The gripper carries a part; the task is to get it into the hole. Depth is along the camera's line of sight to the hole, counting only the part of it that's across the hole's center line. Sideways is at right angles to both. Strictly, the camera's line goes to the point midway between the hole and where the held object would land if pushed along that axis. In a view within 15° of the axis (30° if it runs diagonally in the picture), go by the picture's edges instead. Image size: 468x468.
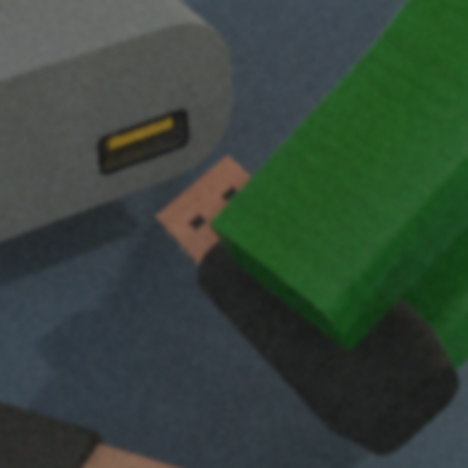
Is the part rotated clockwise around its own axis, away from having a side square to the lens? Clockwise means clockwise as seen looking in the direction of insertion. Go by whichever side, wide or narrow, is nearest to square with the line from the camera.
Yes
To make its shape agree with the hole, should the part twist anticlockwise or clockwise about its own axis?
Clockwise
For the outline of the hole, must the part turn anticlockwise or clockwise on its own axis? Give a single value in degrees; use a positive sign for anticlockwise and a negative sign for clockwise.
-26
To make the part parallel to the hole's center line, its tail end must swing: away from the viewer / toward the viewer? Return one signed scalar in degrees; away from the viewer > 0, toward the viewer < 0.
0
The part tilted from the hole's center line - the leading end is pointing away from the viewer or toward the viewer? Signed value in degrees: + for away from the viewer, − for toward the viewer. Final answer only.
0
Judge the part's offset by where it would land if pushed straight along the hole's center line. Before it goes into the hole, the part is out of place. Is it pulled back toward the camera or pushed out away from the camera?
Pulled back
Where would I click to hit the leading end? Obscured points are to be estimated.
(197, 194)
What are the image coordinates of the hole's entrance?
(144, 141)
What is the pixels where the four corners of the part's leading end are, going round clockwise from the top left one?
(153, 215), (226, 154), (240, 174), (169, 235)
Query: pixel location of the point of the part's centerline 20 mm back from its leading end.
(284, 281)
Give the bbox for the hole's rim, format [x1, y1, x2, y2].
[101, 112, 184, 171]
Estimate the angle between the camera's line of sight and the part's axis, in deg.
46°
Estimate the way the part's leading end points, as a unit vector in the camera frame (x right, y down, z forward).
[-0.54, -0.51, 0.67]
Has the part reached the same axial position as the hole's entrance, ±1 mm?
No
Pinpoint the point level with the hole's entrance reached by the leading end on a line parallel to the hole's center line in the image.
(132, 129)
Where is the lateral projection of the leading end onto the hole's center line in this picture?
(209, 207)
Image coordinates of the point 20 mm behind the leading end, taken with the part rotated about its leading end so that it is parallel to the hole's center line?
(284, 281)
